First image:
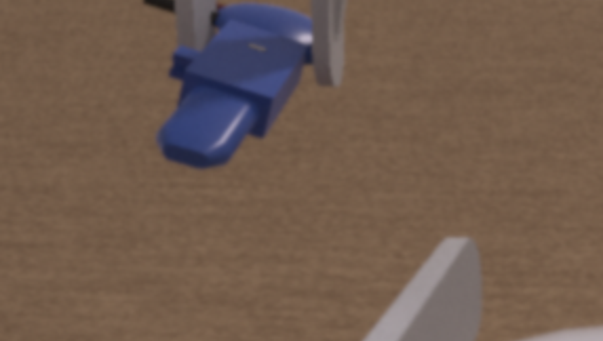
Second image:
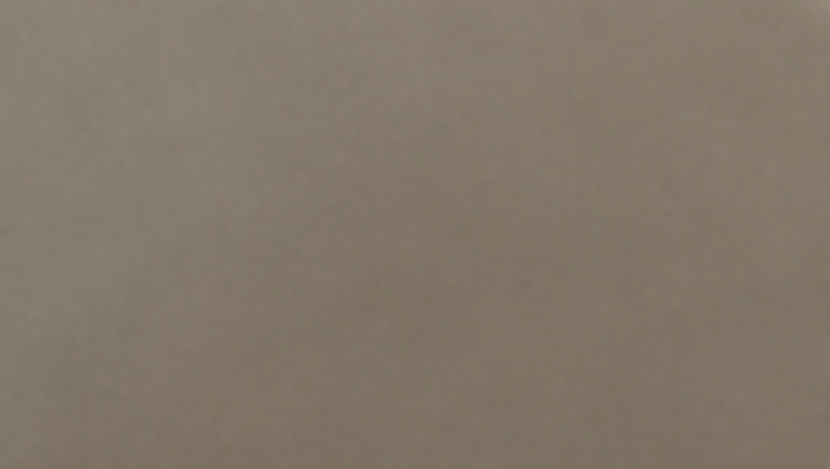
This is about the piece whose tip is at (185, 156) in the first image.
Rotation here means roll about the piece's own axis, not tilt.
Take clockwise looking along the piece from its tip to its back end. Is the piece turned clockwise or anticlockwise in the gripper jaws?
Clockwise
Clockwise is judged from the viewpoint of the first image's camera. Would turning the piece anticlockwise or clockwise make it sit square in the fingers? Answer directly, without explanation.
Anticlockwise
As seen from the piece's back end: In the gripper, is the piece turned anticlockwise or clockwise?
Anticlockwise
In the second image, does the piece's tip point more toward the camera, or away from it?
Away
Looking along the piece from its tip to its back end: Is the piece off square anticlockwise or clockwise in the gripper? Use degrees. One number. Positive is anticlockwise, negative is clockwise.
-17
